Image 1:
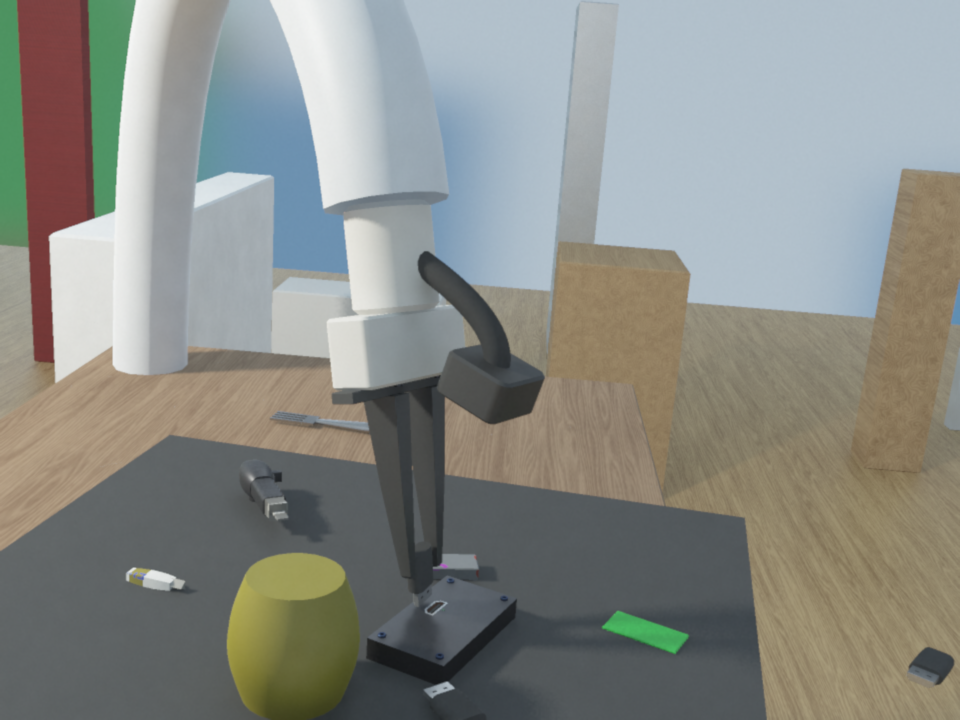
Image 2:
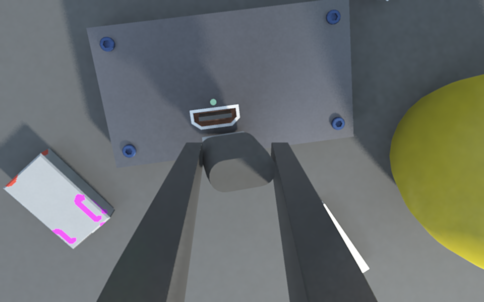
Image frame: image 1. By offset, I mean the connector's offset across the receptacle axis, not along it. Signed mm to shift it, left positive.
-7 mm
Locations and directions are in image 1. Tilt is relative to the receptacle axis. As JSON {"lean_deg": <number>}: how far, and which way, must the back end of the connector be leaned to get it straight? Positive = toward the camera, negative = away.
{"lean_deg": -4}
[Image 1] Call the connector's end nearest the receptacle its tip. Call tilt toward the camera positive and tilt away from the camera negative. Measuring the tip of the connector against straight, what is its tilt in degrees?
-4°
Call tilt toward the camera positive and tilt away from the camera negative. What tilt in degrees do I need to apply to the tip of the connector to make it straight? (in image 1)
+4°
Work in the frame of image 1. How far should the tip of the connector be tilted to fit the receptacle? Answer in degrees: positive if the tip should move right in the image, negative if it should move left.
-6°
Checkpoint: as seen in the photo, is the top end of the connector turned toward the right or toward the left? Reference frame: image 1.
left
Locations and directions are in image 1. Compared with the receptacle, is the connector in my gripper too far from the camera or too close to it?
It's too far from the camera.
